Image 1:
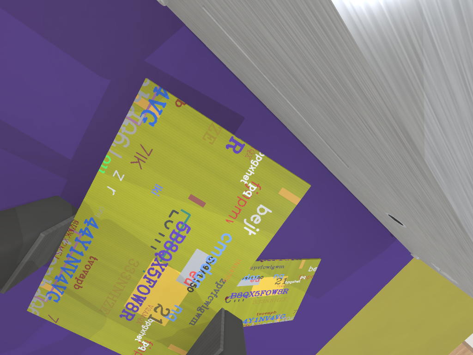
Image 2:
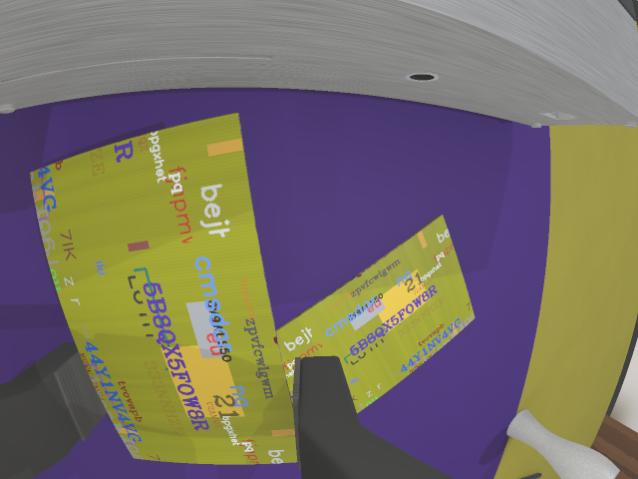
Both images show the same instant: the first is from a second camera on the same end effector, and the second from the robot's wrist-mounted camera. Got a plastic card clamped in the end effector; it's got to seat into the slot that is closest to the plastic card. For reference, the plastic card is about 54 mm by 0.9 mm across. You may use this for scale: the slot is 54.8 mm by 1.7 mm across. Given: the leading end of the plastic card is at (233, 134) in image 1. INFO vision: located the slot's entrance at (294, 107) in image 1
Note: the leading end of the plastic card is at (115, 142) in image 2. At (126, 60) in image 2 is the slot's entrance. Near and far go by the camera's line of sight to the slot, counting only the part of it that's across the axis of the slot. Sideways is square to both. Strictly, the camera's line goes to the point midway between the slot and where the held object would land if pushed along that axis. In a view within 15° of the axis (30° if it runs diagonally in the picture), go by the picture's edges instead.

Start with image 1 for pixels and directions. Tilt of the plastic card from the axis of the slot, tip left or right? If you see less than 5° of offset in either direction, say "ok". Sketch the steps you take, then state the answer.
Tip at (233, 134)
50 mm back along its center line: (149, 268)
If it were straight, that would be at (131, 259)
The difference has a component of 19.2 px right
At about 3.17 px/mm, that's 19.2 / 3.17 = 6.1 mm
Its tail end leans asin(6.1 / 50) = 7° that way, so its tip points left
So: Left
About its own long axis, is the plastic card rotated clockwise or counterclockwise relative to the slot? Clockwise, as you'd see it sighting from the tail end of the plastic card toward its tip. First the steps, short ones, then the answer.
Across its tip, its midline runs from (151, 80) to (307, 182)
Matched to the slot, that would run from (143, 77) to (295, 173)
So it's rolled about 19° counterclockwise
So: Counterclockwise
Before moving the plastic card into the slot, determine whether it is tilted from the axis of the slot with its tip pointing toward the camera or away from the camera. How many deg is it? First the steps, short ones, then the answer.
If it were straight, the plastic card would be seen about 91° from end-on
It's seen about 92° from end-on
Its tail end leans 92 - 91 = 1° away from the camera, so its tip points toward the camera
So: Toward, 1°
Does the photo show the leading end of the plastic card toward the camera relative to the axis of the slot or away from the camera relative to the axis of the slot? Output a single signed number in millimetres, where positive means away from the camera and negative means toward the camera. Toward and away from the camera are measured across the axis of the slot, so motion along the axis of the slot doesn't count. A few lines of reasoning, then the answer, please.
Image 1: tip at (233, 134), slot at (294, 107)
Image 2: tip at (115, 142), slot at (126, 60)
Let g be the gap along the axis, d the offset away from image 1's camera, and s the offset to the right in image 1
s ≈ -7.6 mm
In image 1 it looks 15.4 mm out along the axis: 0.97 g + 0.23 d + 0.02 s = 15.4
In image 2 it looks -1.8 mm across the axis (right is positive): 0.58 d + 0.81 s = -1.8
Solving: g = 14.3 mm, d = 7.5 mm
So: 7.5
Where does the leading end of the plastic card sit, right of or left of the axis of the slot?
Left
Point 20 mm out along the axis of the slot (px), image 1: (240, 171)
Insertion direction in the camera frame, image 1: [0.64, -0.75, -0.15]
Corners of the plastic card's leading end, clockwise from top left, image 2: (33, 170), (230, 113), (231, 114), (35, 170)
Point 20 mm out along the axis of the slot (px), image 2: (124, 168)
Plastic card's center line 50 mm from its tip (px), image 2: (168, 361)
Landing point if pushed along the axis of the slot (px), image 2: (116, 76)
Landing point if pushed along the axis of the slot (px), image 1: (267, 93)
